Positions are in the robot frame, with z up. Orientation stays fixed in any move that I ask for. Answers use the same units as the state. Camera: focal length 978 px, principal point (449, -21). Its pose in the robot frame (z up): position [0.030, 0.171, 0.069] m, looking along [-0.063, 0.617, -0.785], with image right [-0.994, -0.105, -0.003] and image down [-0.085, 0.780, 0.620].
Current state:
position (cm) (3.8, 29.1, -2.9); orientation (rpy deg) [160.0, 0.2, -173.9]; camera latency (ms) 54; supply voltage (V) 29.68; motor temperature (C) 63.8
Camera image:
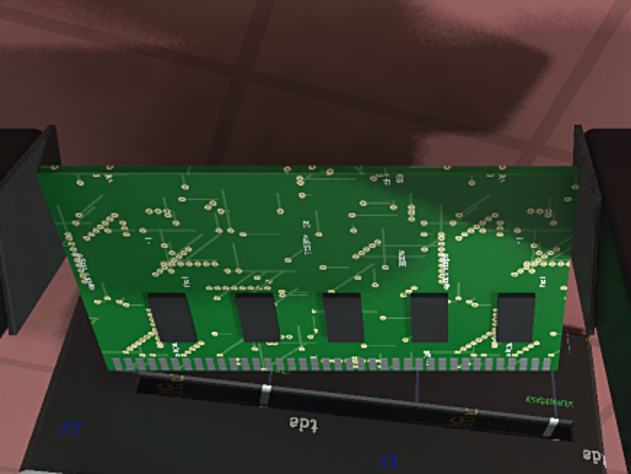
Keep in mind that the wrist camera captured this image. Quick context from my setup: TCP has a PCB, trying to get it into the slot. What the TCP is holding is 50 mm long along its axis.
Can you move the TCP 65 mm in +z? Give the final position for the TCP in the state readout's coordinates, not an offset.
(3.8, 29.1, 3.6)
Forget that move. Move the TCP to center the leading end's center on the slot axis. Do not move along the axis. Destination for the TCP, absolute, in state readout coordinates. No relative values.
(3.1, 29.2, -2.8)
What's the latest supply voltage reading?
29.68 V
